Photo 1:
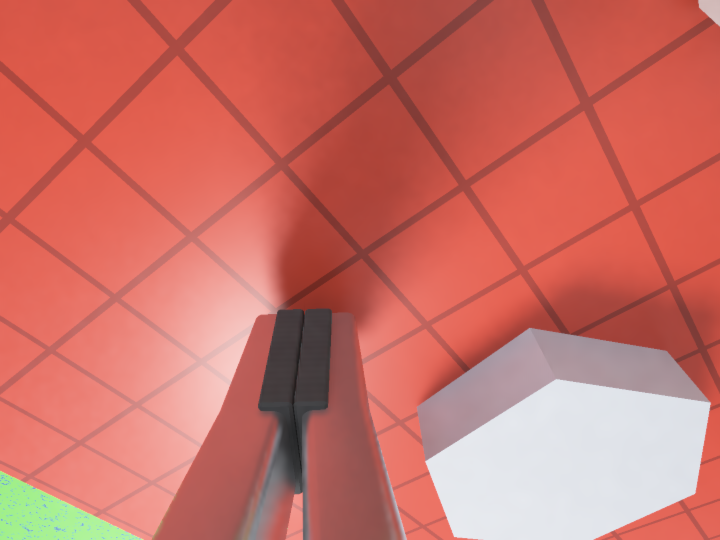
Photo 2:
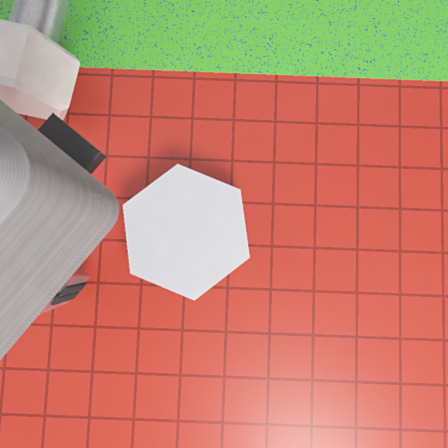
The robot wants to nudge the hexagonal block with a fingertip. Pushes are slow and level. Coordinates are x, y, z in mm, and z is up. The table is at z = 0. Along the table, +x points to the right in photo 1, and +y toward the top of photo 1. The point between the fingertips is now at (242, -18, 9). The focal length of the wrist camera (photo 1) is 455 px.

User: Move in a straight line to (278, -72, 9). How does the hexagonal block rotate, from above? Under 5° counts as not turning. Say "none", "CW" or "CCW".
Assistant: CCW
